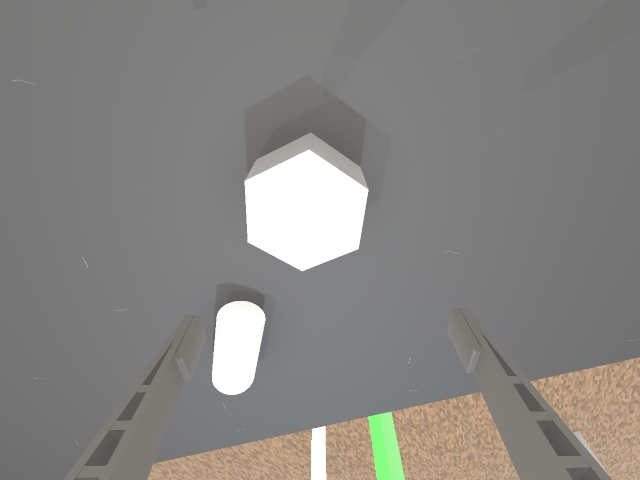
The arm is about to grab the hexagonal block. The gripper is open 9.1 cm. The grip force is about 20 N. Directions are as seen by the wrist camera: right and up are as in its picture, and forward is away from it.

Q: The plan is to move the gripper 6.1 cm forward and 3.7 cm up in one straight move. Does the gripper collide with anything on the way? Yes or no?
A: No

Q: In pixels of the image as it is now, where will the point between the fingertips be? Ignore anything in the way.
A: (323, 228)

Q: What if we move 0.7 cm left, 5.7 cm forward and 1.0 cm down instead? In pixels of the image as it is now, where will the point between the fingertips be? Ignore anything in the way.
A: (311, 313)

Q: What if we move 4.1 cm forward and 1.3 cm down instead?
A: (324, 327)

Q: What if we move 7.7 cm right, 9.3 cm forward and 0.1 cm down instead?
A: (439, 287)

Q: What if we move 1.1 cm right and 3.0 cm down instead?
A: (356, 402)
